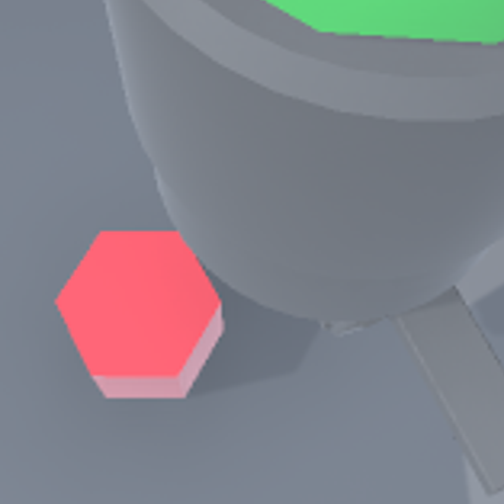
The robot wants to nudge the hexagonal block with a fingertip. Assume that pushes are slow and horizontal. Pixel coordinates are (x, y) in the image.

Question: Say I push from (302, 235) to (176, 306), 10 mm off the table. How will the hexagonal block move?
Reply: It slides along with almost no turn.
